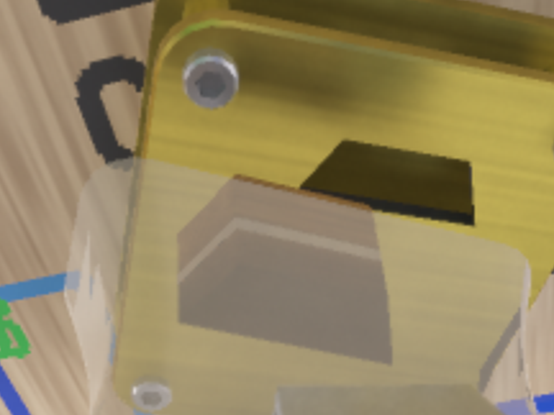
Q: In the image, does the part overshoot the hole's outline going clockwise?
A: Yes.
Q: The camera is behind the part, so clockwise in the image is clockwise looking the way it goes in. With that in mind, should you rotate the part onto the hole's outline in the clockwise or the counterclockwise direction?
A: Rotate it in the counterclockwise direction.
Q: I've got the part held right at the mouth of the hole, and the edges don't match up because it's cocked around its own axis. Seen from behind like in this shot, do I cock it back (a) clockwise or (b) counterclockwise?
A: b
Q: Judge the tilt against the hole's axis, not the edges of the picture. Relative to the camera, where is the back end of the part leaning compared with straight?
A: Toward the camera
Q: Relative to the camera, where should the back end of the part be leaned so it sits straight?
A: Away from the camera
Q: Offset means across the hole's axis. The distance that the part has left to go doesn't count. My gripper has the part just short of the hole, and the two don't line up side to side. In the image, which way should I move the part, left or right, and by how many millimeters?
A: Right, 11.3 mm
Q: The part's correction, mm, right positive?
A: 11.3 mm
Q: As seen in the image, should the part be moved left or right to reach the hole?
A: Right
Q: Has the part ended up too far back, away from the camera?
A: No
